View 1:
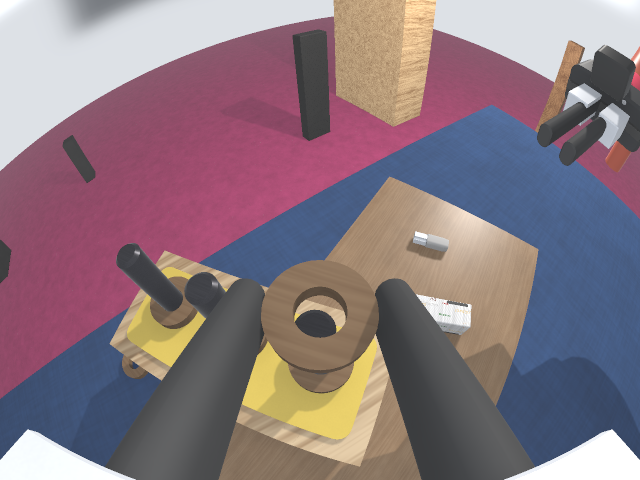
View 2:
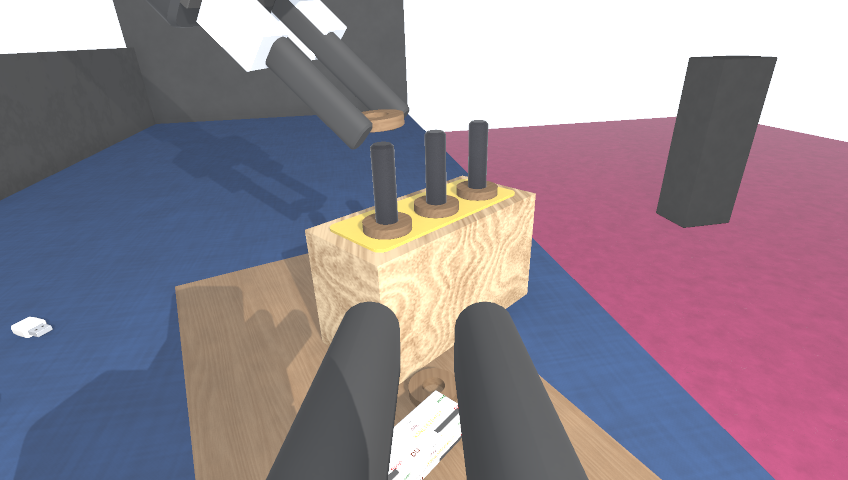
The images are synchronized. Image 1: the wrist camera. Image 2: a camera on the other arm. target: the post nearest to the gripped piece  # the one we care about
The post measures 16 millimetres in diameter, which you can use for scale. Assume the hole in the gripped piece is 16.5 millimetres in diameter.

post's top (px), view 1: [314, 327]
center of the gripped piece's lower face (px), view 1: [320, 318]
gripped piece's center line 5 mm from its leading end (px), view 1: [320, 313]
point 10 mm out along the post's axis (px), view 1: [312, 318]
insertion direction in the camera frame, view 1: [0.05, 0.59, 0.81]
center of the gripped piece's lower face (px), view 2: [377, 126]
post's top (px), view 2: [381, 143]
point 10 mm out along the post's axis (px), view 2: [380, 128]
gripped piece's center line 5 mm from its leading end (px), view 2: [376, 118]
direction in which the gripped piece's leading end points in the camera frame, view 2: [0.07, 0.89, 0.46]
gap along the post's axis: 11.9 mm
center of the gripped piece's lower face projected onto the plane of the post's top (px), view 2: [378, 144]
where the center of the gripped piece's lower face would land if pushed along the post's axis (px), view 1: [321, 330]
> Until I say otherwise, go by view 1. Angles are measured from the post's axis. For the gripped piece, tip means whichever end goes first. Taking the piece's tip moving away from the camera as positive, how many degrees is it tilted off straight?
2°
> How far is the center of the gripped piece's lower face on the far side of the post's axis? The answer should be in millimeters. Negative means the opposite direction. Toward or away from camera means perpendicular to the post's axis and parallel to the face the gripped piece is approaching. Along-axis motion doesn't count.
-1.3
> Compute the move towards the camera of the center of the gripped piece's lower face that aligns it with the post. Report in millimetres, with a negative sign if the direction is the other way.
-1.3
